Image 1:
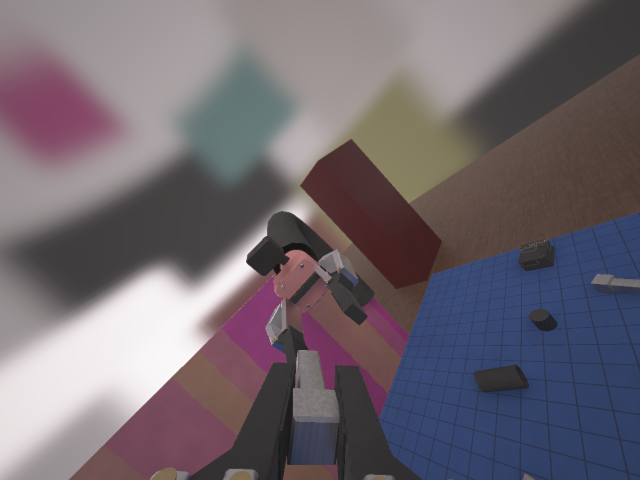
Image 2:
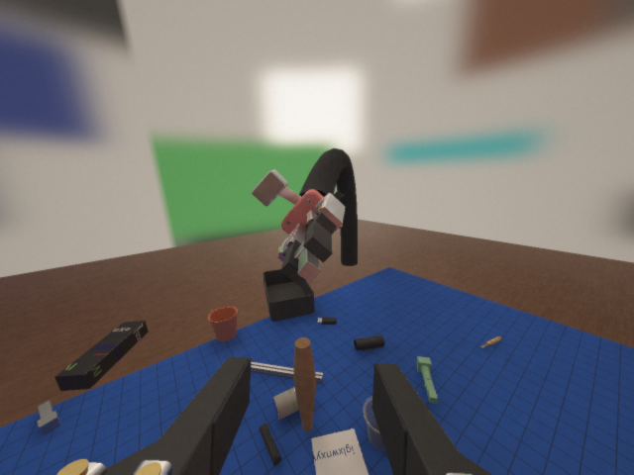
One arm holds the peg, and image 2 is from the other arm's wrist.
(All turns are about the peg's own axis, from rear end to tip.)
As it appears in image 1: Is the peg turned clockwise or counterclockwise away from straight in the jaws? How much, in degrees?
clockwise, 5°
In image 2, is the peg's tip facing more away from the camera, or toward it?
toward
